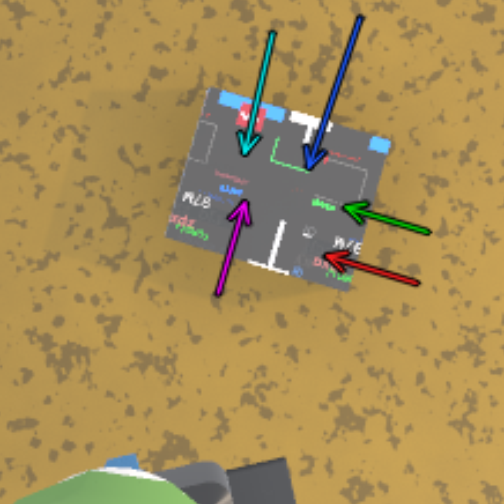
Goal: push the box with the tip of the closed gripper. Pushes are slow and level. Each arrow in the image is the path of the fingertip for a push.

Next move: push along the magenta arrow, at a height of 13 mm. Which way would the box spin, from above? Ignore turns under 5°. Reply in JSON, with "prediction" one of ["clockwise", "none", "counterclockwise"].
{"prediction": "clockwise"}
